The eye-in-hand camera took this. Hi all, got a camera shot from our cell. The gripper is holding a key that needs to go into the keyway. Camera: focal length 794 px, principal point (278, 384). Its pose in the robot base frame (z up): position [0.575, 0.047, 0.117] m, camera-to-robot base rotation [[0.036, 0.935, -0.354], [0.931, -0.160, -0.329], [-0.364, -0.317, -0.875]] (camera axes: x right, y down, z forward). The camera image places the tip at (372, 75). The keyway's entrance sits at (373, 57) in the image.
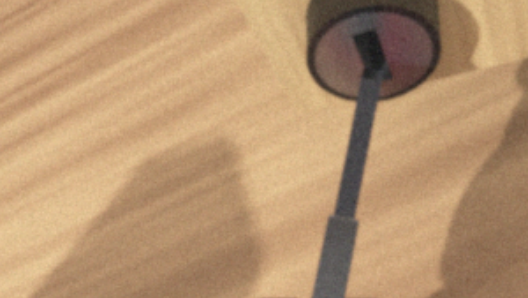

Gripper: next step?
Swing the key's back end 13 degrees right and 11 degrees towards the camera, pivoting on its tip. Turn it 22 degrees counterclockwise, as seen from its back end. Then push it straight in.
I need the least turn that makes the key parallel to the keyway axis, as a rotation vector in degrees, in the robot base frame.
[0, -7, 15]
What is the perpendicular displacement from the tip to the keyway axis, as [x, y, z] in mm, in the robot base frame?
[0.0, 0.2, 0.0]
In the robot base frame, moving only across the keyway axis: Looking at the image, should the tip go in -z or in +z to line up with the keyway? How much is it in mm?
0.0 mm
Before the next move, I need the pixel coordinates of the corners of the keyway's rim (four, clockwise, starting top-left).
(351, 34), (375, 28), (393, 78), (371, 84)
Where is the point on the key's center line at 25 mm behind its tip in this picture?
(334, 264)
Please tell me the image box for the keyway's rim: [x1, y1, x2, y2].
[351, 28, 393, 84]
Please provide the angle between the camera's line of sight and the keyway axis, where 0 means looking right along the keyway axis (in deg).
48 degrees
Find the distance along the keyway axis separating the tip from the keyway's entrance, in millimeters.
2.7 mm
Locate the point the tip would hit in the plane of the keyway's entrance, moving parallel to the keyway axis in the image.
(371, 57)
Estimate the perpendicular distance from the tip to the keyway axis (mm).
0.2 mm
